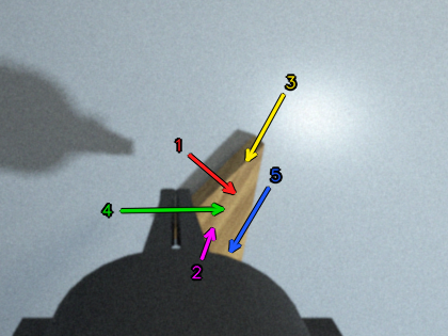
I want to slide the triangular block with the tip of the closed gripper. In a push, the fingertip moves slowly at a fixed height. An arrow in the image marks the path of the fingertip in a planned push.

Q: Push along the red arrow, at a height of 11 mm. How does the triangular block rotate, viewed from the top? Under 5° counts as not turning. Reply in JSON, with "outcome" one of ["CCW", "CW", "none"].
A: {"outcome": "CW"}
